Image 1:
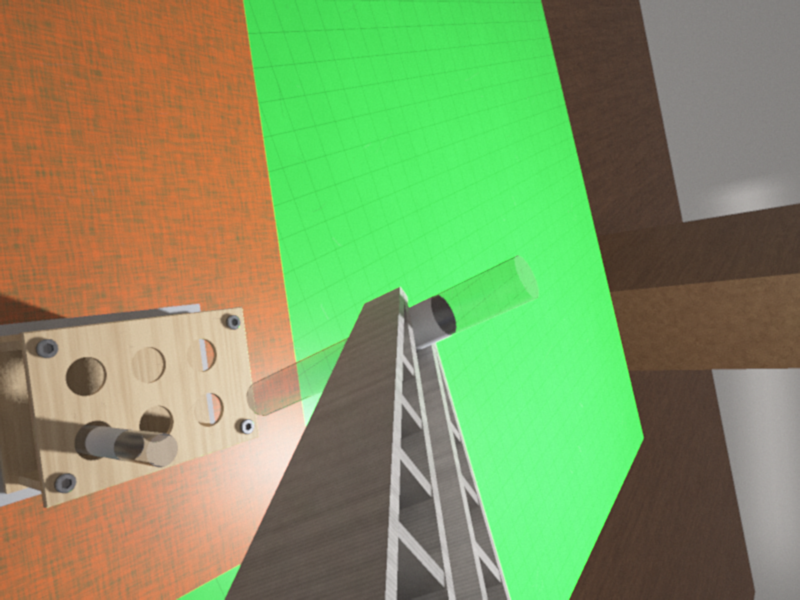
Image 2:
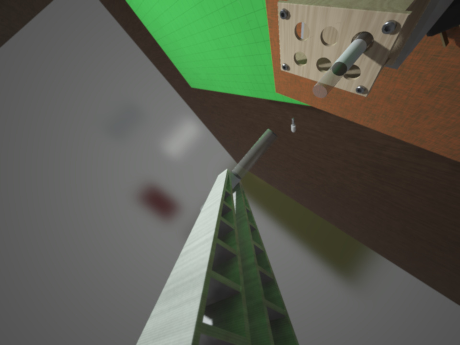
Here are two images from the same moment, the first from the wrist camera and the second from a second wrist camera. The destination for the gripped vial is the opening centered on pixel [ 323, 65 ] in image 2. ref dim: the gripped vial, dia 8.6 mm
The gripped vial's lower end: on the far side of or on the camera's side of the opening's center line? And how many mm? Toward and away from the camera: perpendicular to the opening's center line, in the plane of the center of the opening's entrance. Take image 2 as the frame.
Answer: Camera's side, 11.4 mm
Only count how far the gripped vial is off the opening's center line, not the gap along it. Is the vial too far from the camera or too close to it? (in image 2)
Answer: Too close to the camera, by 11.4 mm.
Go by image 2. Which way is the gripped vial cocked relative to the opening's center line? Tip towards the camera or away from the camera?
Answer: Towards
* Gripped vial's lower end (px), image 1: (259,399)
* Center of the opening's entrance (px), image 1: (149,365)
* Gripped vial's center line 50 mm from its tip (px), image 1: (424,323)
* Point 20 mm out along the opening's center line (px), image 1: (181,363)
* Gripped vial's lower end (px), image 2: (273,132)
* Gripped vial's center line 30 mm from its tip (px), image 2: (242,168)
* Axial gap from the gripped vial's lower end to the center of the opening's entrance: 69.2 mm
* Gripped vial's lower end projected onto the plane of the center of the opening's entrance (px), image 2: (338,57)
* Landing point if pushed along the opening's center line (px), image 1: (125,395)
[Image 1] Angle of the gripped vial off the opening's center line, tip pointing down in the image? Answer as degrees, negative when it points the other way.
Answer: 18
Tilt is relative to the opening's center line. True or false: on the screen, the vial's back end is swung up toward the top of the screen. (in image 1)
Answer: True
